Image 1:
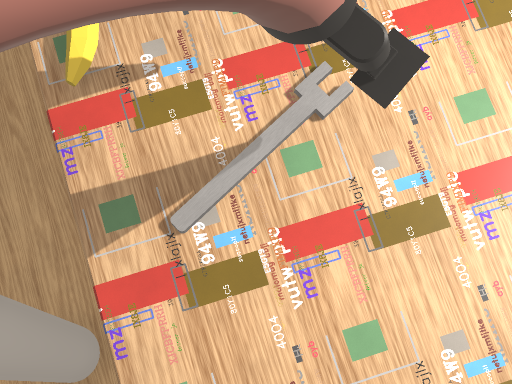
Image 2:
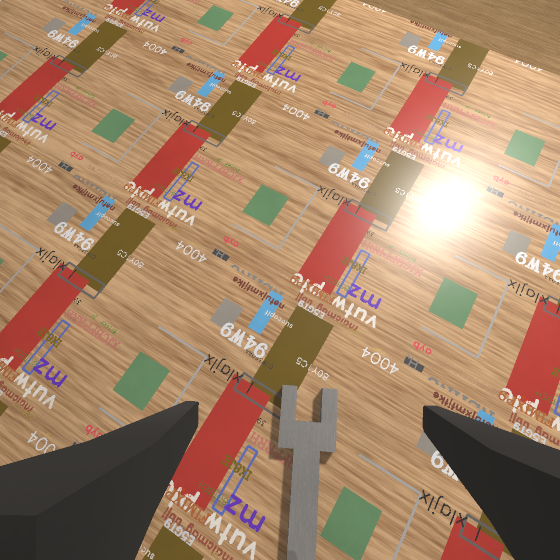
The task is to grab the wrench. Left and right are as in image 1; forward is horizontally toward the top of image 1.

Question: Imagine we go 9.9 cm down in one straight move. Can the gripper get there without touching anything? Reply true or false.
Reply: false
